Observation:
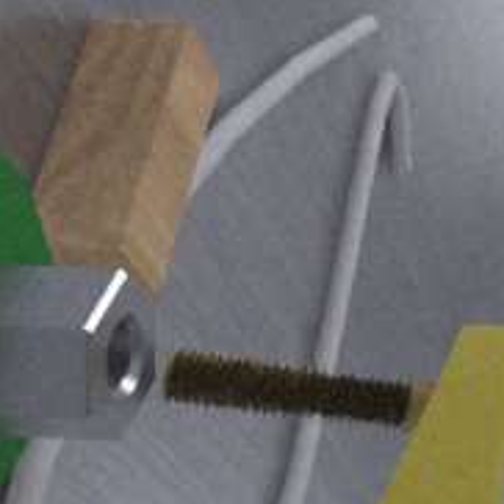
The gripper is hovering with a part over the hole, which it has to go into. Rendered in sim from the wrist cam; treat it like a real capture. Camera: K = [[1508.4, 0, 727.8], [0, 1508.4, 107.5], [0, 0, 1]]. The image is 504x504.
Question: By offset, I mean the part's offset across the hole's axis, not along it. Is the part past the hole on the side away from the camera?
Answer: Yes

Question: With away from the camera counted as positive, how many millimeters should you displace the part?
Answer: -7.2 mm

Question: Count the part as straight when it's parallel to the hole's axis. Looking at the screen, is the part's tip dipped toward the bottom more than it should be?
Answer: No

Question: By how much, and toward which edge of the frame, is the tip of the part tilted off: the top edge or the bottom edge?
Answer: 5° toward the top edge

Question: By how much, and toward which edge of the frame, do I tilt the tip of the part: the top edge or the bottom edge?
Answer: 5° toward the bottom edge

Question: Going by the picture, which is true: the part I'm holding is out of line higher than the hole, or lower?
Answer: lower

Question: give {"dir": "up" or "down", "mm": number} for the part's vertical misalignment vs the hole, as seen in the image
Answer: {"dir": "down", "mm": 1.3}

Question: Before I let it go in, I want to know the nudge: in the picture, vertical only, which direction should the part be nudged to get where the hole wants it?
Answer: Up

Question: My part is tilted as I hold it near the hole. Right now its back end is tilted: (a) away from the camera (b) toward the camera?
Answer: a

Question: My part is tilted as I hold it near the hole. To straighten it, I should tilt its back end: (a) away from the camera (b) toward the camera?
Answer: b
